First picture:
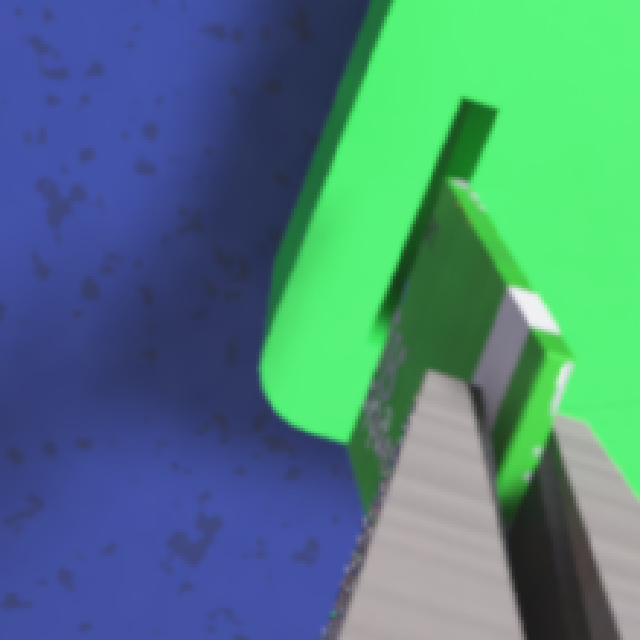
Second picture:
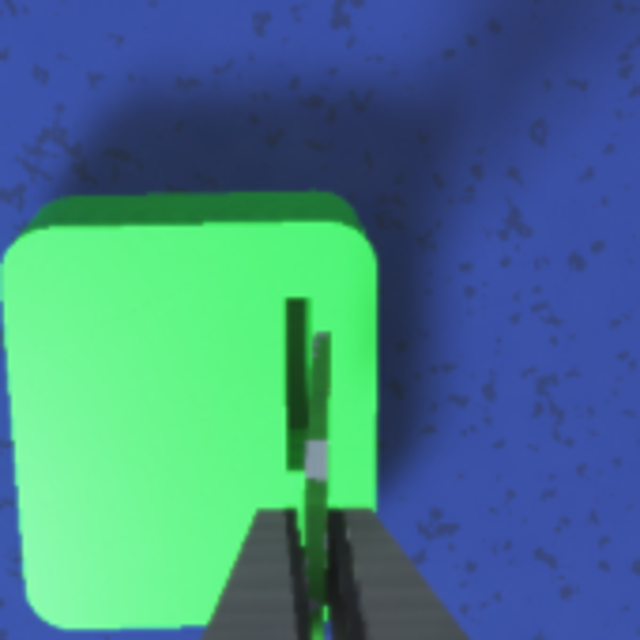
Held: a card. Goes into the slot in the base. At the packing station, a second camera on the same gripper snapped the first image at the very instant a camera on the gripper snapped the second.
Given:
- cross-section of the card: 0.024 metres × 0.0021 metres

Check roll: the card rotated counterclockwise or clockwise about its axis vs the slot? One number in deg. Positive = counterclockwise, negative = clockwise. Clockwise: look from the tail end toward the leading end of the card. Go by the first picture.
-1
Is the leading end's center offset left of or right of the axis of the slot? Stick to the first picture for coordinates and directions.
Left
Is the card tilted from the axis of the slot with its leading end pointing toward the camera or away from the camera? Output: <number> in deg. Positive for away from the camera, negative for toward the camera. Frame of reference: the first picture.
+4
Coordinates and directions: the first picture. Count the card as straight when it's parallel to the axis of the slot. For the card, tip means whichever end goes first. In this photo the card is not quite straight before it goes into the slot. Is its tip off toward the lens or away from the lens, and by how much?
Away from the lens, 4°
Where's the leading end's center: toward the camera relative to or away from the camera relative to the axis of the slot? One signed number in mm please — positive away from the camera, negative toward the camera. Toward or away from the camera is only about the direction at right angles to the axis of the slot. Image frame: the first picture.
+1.1
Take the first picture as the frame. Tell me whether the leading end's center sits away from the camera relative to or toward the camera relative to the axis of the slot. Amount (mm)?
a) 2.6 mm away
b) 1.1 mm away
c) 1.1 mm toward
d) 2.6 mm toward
b
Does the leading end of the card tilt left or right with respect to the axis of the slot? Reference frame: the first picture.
Left
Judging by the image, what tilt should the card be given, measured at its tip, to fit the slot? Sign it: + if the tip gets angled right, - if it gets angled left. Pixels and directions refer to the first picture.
8°
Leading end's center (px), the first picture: (407, 313)
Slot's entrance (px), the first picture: (431, 227)
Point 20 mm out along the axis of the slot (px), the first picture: (443, 342)
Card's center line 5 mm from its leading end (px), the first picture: (417, 340)
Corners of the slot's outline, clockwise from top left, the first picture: (461, 95), (500, 108), (403, 354), (364, 342)
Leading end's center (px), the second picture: (321, 416)
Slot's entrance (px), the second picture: (298, 386)
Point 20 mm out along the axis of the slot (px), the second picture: (308, 461)
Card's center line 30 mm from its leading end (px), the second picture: (314, 597)
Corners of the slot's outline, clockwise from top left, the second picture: (283, 297), (312, 297), (313, 471), (286, 472)
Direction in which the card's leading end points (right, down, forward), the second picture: [0.08, -0.34, 0.94]
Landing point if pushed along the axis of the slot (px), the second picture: (313, 372)
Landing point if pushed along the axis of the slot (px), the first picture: (403, 241)
